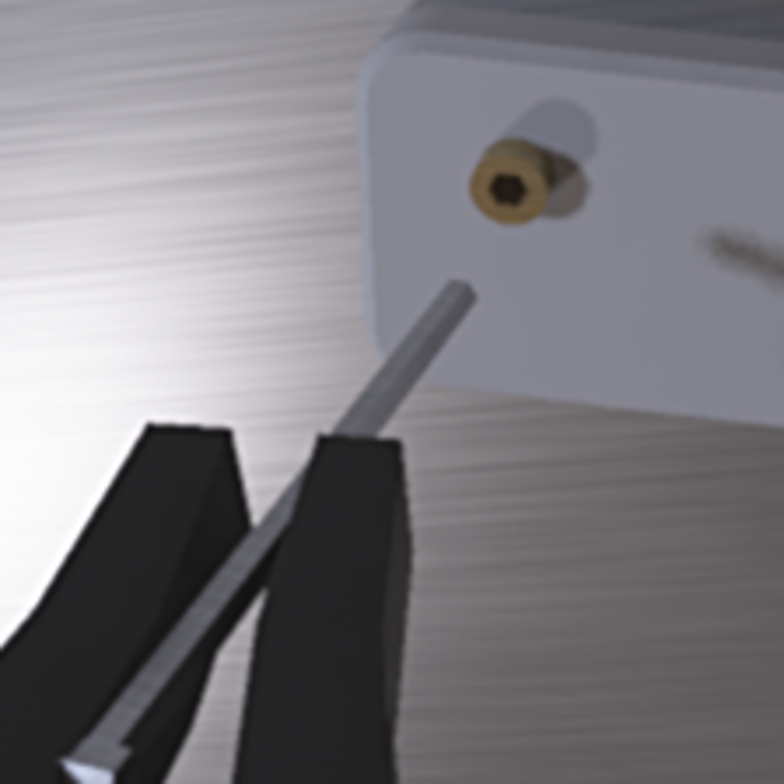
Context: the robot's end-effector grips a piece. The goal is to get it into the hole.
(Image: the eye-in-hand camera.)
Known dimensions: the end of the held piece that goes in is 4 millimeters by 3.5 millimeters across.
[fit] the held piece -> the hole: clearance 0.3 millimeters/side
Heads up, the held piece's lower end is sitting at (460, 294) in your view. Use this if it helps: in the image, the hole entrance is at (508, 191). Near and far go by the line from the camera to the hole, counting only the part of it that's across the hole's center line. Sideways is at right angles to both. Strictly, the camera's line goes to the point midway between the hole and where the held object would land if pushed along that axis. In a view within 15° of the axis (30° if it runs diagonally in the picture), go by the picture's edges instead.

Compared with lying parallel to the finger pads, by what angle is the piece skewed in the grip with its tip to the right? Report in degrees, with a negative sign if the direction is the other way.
11
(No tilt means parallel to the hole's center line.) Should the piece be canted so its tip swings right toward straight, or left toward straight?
Left
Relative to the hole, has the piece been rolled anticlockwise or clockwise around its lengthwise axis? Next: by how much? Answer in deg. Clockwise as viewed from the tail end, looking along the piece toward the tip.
Hard to tell from this view: probably between 17° clockwise and 11° anticlockwise. A closer look or another angle would help.
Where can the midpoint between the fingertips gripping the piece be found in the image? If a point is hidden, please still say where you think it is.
(285, 490)
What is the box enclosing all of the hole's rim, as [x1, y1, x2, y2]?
[489, 174, 526, 207]
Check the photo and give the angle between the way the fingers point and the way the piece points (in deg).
17
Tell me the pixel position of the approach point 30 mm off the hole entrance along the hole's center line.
(439, 330)
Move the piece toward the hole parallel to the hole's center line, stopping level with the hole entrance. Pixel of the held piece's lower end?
(512, 189)
